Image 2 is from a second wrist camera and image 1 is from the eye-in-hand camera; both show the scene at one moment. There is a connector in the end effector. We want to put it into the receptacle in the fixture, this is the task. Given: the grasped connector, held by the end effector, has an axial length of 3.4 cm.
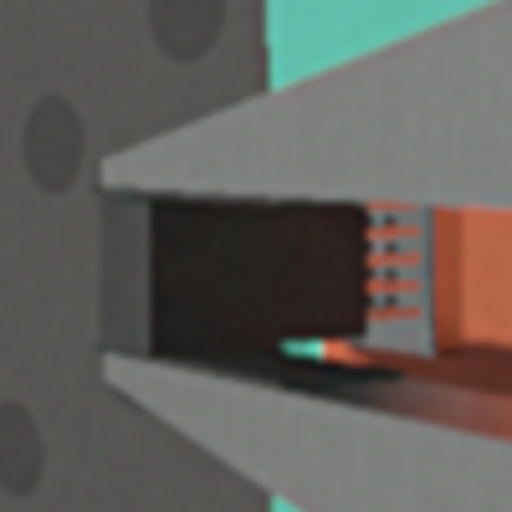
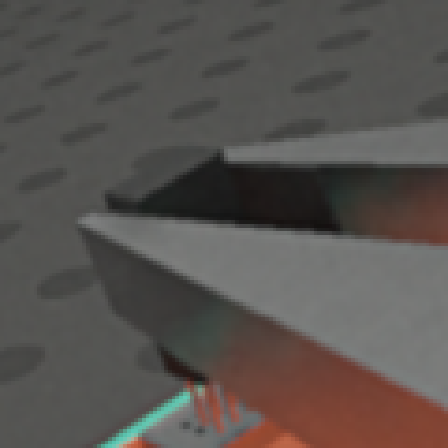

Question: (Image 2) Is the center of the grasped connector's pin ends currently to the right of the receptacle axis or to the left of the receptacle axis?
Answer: Right
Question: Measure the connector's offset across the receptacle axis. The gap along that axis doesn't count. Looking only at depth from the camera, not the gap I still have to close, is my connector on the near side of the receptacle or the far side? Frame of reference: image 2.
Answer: It's on the near side.
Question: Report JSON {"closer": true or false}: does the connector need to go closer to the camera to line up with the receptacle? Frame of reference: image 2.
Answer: {"closer": false}
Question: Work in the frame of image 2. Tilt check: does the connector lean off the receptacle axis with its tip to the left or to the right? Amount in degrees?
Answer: 1° left
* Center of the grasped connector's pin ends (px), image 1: (404, 256)
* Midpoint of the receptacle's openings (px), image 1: (379, 248)
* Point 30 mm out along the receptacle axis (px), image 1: (127, 263)
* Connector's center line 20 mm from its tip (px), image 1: (243, 268)
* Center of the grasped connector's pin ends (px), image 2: (242, 407)
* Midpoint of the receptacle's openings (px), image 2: (223, 408)
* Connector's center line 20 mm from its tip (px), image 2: (195, 270)
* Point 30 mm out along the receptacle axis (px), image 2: (147, 204)
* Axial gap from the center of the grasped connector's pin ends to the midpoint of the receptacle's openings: 0.0017 m
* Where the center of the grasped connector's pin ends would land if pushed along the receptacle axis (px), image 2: (246, 419)
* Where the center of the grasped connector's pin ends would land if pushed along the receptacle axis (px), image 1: (418, 256)
